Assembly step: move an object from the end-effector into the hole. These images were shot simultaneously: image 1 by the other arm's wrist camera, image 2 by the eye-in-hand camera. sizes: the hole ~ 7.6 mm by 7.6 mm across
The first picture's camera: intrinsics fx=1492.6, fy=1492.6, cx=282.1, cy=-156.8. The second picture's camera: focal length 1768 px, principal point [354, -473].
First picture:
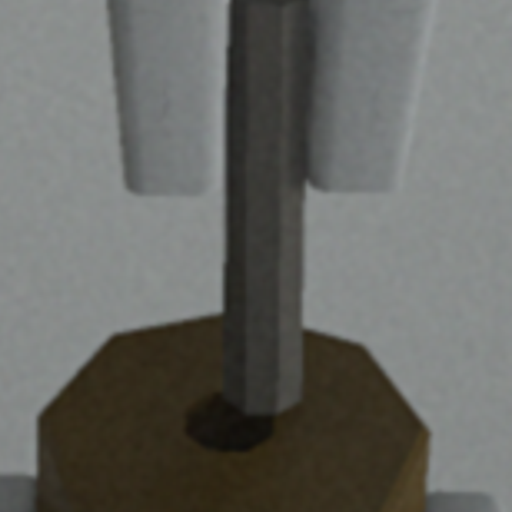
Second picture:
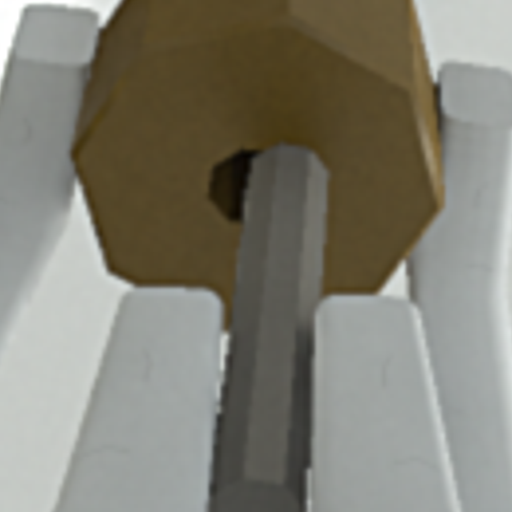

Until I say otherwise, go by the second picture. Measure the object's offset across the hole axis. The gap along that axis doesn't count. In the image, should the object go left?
Yes

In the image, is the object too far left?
No

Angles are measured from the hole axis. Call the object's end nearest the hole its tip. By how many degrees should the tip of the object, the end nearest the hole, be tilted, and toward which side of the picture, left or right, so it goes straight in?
2° to the left

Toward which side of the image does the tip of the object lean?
Right

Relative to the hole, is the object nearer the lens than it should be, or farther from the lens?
Nearer
